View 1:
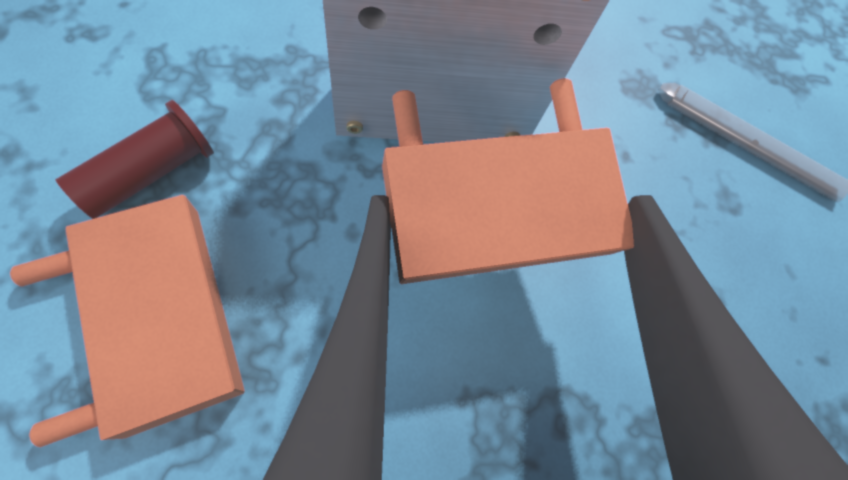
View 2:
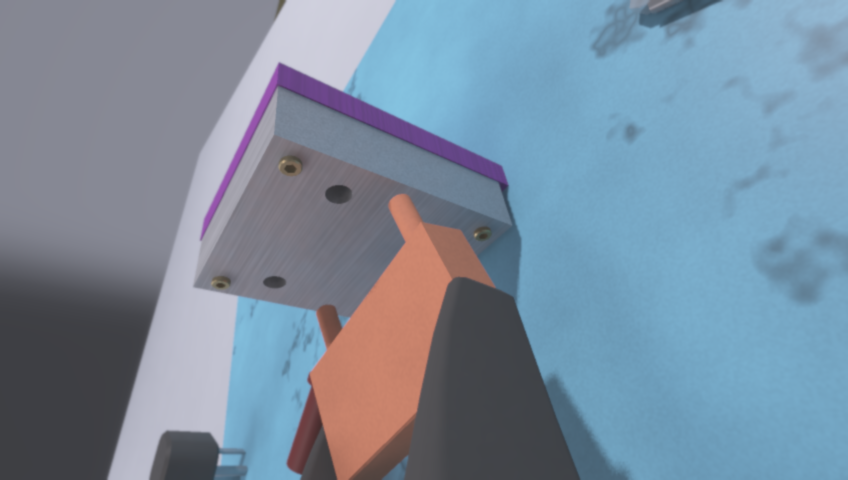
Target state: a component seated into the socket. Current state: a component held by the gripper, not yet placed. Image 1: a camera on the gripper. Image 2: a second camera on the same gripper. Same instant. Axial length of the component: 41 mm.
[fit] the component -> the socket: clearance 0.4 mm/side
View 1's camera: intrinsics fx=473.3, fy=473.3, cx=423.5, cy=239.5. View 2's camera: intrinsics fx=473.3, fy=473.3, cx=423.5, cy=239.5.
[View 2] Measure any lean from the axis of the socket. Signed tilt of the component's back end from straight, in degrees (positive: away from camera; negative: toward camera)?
-4.5°
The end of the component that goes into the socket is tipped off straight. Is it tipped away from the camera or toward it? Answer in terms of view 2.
away
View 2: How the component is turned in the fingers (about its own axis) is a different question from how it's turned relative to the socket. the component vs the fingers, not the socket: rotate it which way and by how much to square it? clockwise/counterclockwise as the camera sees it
counterclockwise, 8.2°
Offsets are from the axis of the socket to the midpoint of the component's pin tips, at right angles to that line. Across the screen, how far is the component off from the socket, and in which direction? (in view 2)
12.8 mm to the right
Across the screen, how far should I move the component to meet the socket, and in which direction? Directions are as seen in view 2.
12.8 mm to the left
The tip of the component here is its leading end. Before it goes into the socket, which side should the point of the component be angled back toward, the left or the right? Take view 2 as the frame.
It should be angled back toward the right.
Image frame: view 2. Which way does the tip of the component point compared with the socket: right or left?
Left
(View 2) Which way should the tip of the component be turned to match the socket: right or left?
Right
